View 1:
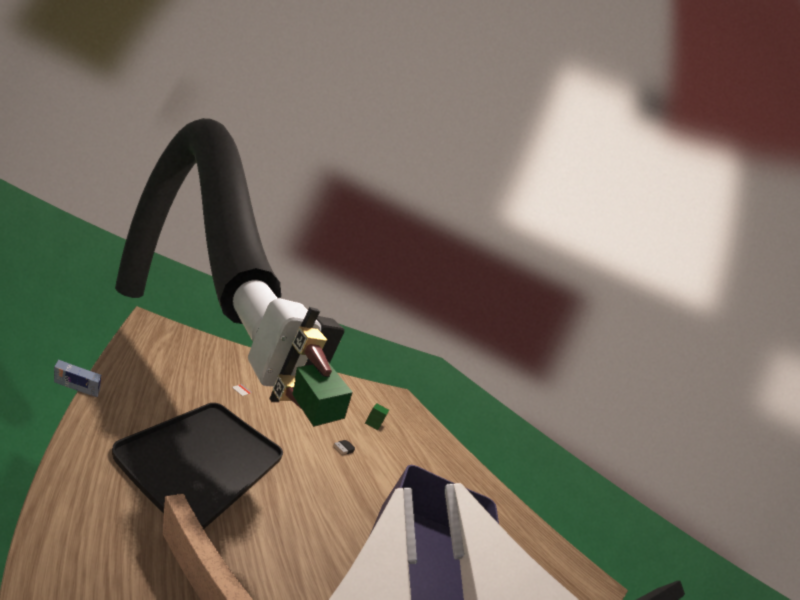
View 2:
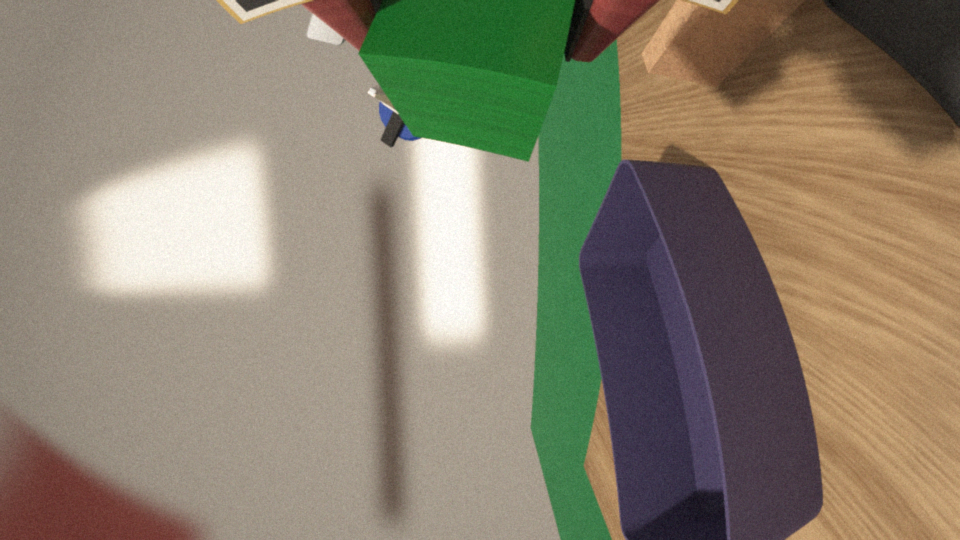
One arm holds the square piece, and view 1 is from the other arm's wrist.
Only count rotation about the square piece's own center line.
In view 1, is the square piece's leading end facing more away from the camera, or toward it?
Toward

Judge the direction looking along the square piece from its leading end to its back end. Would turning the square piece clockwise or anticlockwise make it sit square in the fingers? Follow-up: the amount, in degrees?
15° clockwise

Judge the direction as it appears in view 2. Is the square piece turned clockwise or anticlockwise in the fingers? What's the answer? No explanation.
Clockwise

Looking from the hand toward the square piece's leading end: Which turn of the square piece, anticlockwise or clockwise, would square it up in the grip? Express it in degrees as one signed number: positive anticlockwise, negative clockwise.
+15

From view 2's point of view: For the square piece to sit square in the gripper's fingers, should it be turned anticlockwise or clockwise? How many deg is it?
15° anticlockwise
